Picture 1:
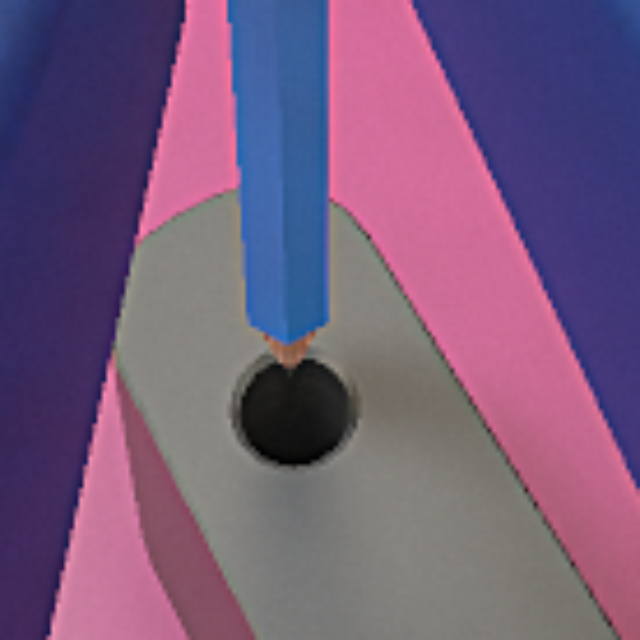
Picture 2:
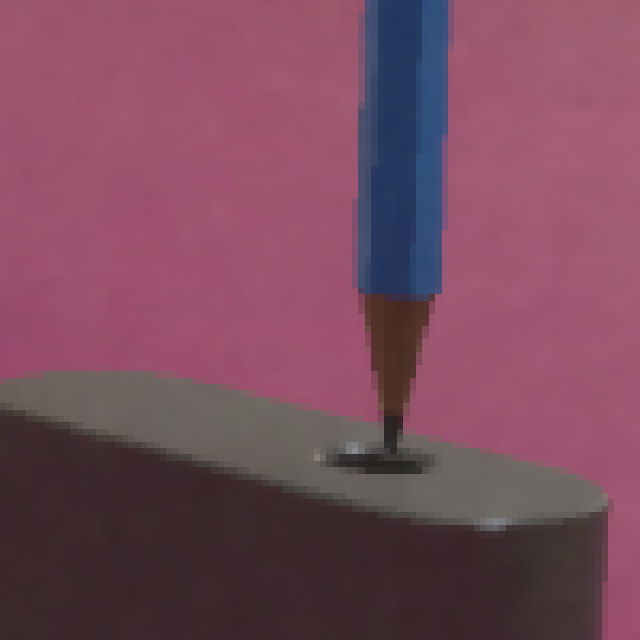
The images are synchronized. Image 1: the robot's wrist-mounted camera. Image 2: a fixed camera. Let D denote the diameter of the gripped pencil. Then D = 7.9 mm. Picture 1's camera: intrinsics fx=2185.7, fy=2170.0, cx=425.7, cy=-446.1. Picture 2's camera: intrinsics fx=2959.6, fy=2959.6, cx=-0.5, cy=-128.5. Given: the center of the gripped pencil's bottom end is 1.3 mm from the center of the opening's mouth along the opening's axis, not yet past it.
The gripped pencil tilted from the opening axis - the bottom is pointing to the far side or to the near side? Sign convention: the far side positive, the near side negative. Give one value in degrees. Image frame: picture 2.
-1
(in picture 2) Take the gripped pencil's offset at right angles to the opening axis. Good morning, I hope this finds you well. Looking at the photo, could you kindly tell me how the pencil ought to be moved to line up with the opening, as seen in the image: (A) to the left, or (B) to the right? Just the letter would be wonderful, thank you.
A
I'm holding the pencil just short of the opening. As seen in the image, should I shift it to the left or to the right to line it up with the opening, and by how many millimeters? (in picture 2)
To the left, 1.4 mm
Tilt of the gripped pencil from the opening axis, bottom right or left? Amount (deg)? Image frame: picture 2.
Right, 1 degree
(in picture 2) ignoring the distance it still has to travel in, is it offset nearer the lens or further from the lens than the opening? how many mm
nearer the lens, 2.5 mm
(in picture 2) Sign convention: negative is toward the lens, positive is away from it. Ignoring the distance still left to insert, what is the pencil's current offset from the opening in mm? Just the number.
-2.5
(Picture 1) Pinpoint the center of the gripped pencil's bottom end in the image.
[290, 370]
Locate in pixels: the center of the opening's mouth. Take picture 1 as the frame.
[295, 407]
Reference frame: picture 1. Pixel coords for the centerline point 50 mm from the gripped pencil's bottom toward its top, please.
[282, 93]
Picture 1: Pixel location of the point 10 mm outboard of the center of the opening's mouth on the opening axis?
[293, 358]
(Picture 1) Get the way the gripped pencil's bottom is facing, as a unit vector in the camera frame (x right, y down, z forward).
[-0.03, 0.69, 0.73]
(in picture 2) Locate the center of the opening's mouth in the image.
[375, 458]
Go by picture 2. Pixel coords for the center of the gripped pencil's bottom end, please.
[391, 452]
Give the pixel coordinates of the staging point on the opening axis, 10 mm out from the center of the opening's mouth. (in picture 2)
[380, 349]
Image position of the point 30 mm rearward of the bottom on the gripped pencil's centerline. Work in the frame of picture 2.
[403, 119]
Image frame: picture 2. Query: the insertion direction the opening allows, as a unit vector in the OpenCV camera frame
[-0.04, 1.00, 0.03]
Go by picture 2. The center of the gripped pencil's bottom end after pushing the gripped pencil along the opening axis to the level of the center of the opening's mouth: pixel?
[390, 466]
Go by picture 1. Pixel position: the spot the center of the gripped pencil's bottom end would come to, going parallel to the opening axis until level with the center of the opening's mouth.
[290, 376]
